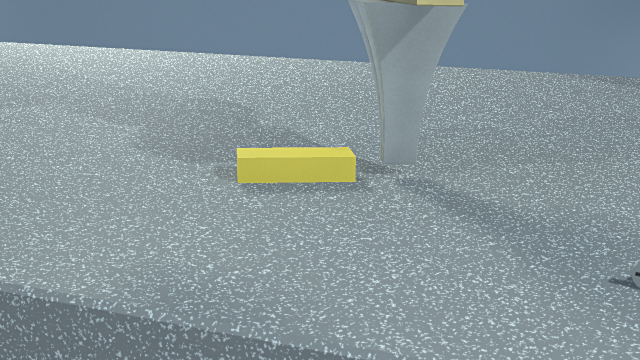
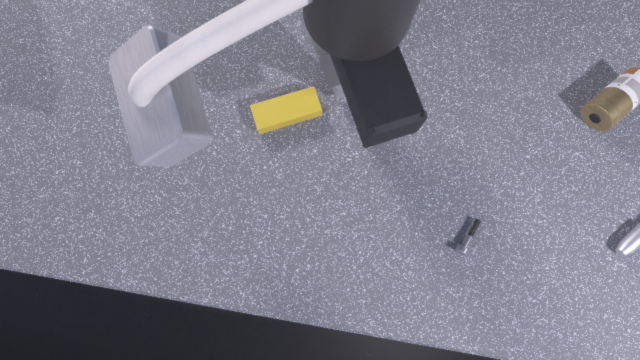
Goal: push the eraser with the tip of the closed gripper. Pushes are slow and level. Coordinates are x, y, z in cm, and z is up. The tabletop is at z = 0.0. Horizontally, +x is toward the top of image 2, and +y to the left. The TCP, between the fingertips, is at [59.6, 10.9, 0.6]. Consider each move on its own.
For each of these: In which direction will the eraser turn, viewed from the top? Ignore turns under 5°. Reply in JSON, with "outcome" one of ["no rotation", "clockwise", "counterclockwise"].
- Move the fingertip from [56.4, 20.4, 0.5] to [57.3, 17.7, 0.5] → {"outcome": "no rotation"}
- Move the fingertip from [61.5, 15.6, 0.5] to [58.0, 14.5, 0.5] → {"outcome": "clockwise"}
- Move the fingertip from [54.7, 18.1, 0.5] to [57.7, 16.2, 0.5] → {"outcome": "clockwise"}
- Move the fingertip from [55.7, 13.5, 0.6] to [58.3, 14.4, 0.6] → {"outcome": "counterclockwise"}
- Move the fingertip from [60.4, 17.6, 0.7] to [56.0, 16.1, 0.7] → {"outcome": "counterclockwise"}
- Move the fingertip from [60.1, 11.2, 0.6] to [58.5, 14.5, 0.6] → {"outcome": "no rotation"}
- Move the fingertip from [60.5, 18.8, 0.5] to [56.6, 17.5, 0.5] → {"outcome": "counterclockwise"}
